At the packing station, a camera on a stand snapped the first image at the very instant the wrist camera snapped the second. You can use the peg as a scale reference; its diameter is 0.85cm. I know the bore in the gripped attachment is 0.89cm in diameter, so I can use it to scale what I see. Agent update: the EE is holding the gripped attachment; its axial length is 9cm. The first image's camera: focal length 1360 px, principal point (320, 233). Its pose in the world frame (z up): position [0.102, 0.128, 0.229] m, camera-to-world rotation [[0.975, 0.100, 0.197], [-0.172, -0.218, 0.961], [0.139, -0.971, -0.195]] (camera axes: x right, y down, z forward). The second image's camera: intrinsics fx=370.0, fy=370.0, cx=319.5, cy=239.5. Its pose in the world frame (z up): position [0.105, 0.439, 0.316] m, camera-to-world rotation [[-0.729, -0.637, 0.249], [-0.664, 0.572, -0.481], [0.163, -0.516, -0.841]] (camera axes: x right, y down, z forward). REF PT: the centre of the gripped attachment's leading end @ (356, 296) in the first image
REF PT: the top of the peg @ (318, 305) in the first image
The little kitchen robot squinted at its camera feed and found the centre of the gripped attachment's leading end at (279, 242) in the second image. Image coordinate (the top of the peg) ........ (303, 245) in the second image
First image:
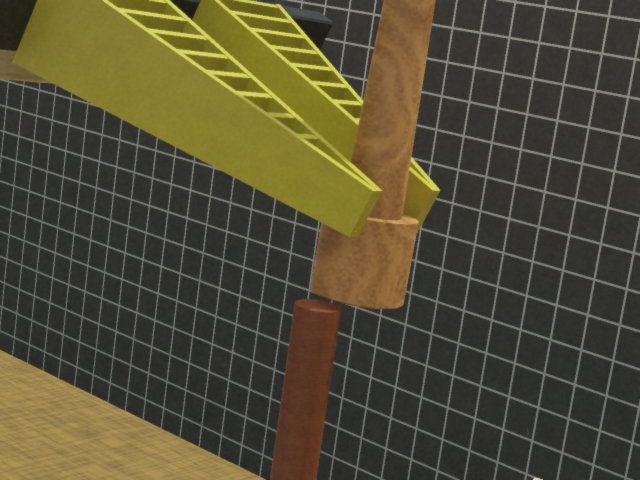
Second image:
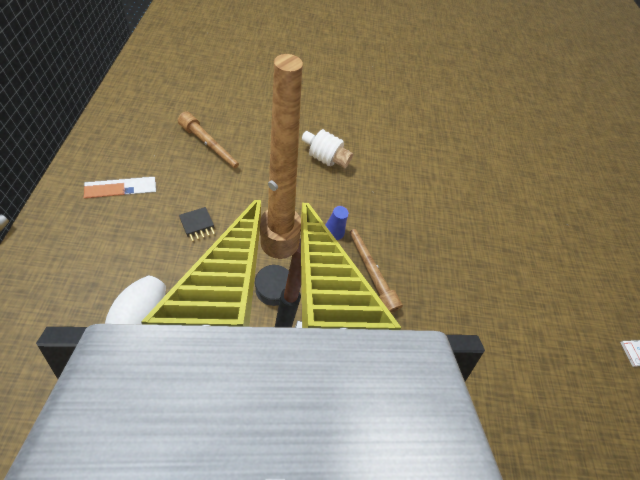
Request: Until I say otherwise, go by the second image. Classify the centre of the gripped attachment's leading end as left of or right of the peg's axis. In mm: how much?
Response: Left, 11 mm
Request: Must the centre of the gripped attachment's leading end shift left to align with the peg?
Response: No
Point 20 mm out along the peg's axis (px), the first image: (333, 198)
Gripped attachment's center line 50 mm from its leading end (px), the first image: (404, 31)
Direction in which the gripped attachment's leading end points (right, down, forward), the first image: [-0.17, 0.97, 0.16]
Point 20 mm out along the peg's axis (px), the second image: (309, 222)
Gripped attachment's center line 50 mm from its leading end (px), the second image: (283, 168)
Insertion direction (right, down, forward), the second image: [-0.16, 0.52, 0.84]
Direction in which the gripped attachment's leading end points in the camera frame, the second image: [-0.12, 0.52, 0.85]
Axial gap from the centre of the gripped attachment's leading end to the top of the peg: 1 mm
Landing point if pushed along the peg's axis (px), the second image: (279, 242)
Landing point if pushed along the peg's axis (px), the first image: (356, 299)
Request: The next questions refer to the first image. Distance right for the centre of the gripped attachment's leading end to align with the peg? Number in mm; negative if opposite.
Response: -7
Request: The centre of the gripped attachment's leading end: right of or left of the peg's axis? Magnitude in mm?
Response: Right, 7 mm
